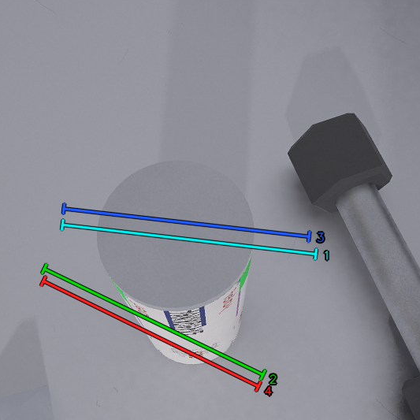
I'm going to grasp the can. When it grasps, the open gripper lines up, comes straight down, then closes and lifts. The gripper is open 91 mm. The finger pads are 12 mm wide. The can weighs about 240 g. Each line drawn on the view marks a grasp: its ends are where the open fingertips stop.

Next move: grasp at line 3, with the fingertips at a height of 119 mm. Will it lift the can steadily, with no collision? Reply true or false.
true
